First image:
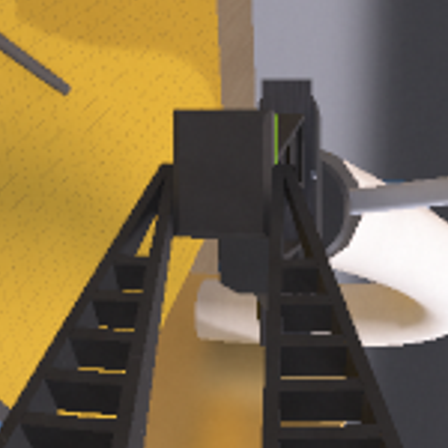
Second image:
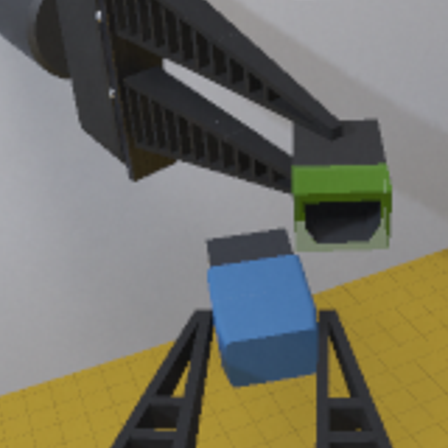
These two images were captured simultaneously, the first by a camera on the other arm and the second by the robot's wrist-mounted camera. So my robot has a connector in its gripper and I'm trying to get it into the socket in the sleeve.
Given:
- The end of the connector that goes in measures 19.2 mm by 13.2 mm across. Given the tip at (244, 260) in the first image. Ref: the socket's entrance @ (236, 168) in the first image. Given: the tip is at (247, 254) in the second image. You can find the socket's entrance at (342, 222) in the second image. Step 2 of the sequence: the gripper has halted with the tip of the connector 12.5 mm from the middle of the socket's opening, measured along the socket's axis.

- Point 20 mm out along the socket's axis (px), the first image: (242, 166)
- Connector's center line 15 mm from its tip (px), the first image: (248, 242)
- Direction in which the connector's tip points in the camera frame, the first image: [0.00, 0.08, -1.00]
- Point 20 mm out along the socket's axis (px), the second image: (347, 274)
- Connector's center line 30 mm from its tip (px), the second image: (269, 342)
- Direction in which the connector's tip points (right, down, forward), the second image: [-0.24, -0.59, 0.77]
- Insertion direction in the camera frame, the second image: [-0.05, -0.61, 0.79]
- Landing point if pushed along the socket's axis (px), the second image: (249, 222)
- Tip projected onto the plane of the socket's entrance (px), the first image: (240, 267)
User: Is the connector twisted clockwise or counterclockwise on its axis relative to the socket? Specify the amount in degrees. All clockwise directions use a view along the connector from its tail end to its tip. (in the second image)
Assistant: 0°
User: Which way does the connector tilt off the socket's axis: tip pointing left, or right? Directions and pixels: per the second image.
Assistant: Left
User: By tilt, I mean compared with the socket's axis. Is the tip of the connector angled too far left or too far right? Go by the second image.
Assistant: Too far left
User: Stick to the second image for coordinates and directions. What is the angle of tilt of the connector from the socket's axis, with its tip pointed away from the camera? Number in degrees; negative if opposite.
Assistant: 0
